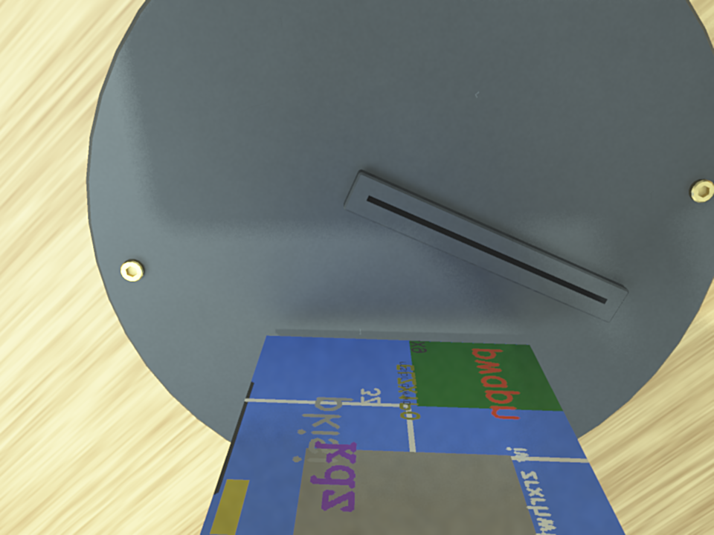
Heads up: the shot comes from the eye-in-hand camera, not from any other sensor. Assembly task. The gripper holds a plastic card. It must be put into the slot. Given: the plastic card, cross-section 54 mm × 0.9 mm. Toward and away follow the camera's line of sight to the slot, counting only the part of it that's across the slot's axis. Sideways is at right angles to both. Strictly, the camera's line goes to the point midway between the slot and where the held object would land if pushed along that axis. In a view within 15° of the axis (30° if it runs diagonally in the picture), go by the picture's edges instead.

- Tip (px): (397, 341)
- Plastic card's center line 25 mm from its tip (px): (403, 410)
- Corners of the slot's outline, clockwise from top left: (373, 197), (603, 297), (600, 302), (371, 203)
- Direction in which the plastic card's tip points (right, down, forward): [0.02, -0.36, 0.93]
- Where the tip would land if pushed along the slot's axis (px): (396, 335)
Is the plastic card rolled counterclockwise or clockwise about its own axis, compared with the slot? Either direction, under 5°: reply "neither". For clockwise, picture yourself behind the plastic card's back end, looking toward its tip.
Counterclockwise
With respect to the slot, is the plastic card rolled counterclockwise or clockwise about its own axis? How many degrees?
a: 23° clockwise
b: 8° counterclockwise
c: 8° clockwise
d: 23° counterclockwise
d
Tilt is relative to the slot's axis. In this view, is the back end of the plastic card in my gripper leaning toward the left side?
Yes
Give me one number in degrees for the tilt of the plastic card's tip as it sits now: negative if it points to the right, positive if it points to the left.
-2°
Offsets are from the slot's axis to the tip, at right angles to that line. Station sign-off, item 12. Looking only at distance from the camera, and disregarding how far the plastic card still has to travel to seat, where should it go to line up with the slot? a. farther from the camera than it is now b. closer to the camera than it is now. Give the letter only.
b
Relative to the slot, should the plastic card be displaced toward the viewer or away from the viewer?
Toward the viewer
